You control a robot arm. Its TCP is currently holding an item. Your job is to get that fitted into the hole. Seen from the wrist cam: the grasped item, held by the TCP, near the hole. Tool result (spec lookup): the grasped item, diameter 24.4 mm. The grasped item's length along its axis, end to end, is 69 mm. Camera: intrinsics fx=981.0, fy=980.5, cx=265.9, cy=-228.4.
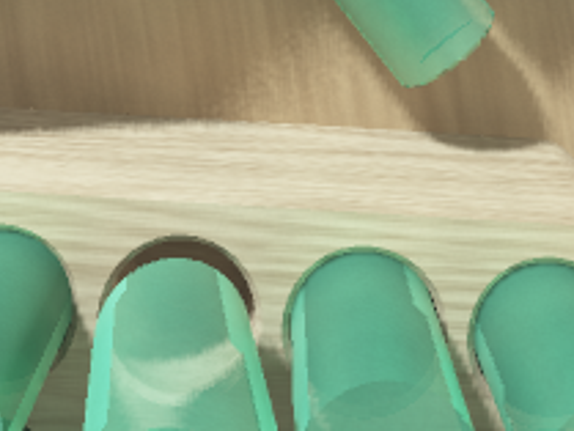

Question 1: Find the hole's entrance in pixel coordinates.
(179, 320)
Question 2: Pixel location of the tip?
(172, 337)
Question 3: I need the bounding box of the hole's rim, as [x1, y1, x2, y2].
[105, 242, 254, 398]
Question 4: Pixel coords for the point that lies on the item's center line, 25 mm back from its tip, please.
(178, 420)
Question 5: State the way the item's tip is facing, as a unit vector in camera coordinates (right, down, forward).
[-0.12, 0.13, 0.98]
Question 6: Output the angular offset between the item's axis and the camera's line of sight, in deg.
22°
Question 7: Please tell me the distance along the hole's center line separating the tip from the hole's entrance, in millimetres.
10 mm
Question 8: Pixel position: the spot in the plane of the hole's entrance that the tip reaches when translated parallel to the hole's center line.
(179, 306)
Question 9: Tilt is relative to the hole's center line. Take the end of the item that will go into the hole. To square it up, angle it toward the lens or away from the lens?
Toward the lens
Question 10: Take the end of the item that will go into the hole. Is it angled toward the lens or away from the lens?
Away from the lens
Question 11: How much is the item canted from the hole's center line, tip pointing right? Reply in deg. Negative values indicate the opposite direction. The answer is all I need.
-7
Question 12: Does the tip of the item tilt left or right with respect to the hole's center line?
Left
